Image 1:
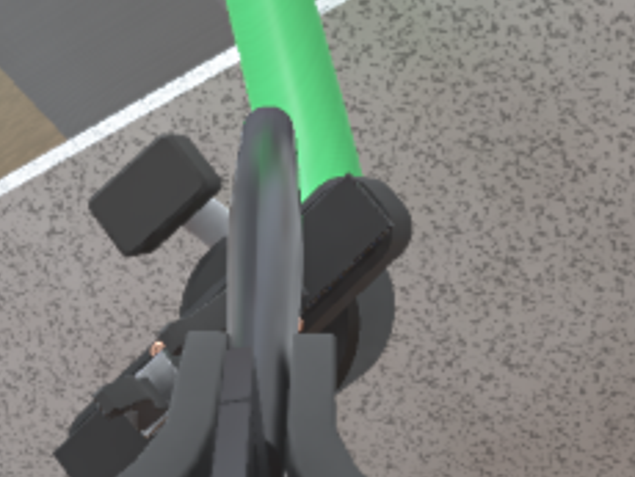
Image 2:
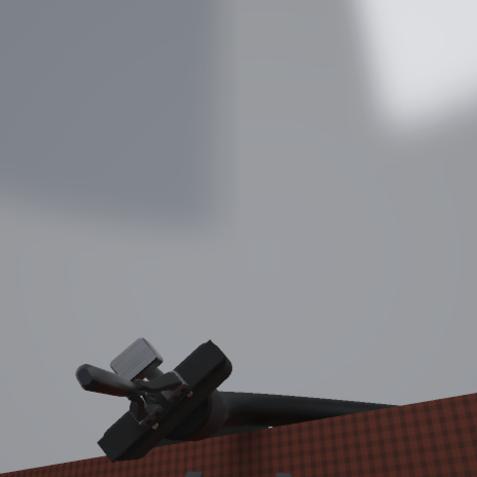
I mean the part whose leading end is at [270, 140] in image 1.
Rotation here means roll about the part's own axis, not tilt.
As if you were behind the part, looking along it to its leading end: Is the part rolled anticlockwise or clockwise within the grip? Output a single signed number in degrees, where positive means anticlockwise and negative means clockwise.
8
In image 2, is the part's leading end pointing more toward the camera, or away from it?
Toward
